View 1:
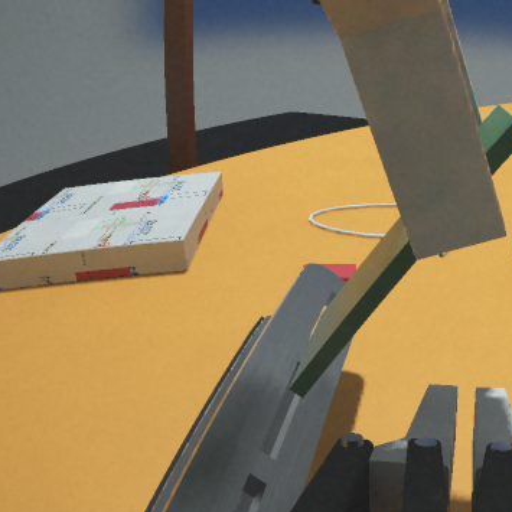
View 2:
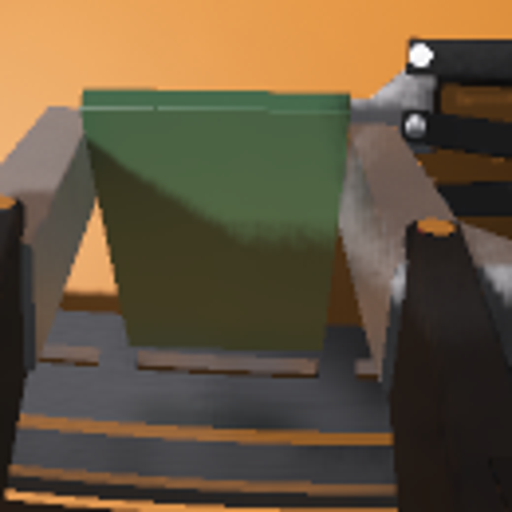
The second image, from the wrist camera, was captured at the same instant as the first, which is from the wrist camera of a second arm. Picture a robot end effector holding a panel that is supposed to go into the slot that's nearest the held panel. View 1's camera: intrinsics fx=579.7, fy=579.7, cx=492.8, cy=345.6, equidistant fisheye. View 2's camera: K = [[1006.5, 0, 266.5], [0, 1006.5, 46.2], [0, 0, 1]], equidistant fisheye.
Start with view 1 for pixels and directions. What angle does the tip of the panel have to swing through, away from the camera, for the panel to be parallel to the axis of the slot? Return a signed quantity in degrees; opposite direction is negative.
+3

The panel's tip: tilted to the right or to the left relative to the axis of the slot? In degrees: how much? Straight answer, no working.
3 degrees right

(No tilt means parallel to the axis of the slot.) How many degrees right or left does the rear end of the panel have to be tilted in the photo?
3° right.

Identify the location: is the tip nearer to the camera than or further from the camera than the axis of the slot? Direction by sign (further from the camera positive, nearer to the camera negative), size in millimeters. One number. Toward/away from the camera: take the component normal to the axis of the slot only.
+0.2

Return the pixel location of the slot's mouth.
(287, 405)

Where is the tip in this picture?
(312, 352)

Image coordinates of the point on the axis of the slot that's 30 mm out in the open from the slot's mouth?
(350, 335)

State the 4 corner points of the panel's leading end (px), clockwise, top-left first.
(320, 315), (331, 322), (302, 398), (288, 389)

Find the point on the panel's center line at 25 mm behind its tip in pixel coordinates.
(368, 281)

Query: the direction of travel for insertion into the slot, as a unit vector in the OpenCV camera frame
[-0.70, 0.63, 0.34]

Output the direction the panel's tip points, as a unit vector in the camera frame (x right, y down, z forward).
[-0.66, 0.68, 0.31]

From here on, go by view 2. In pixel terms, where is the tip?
(225, 341)

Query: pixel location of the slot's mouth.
(228, 365)

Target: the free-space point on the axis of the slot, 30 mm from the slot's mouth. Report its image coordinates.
(233, 295)

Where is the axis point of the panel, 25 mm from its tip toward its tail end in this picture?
(222, 280)

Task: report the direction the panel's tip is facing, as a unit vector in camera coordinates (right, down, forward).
[-0.01, 0.70, 0.71]

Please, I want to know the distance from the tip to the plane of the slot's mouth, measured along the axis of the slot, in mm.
18.5

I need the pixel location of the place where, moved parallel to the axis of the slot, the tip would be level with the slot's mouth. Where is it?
(222, 382)

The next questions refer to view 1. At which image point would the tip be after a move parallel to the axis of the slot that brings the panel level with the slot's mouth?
(275, 394)
